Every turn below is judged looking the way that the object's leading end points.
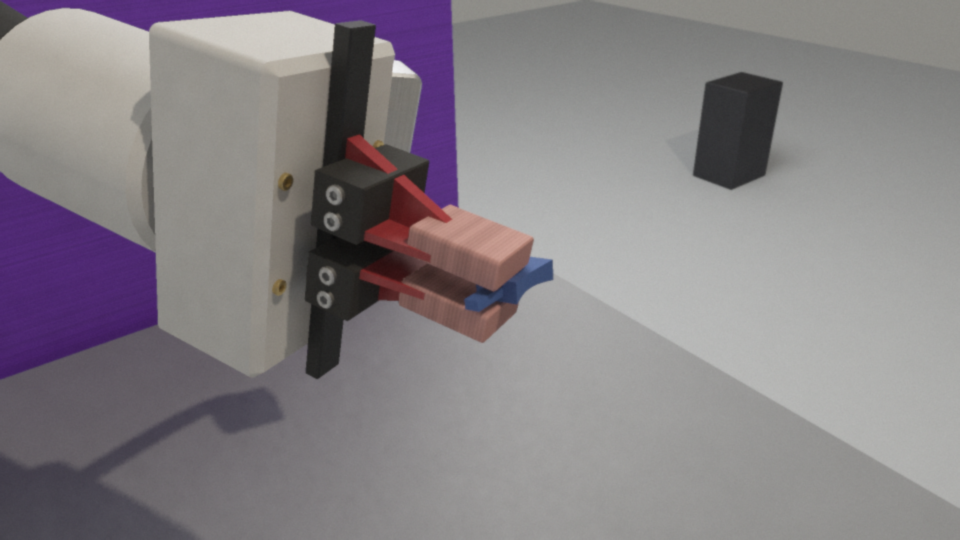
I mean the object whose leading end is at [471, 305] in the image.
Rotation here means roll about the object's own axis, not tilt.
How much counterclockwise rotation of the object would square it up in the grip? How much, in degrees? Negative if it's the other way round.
17
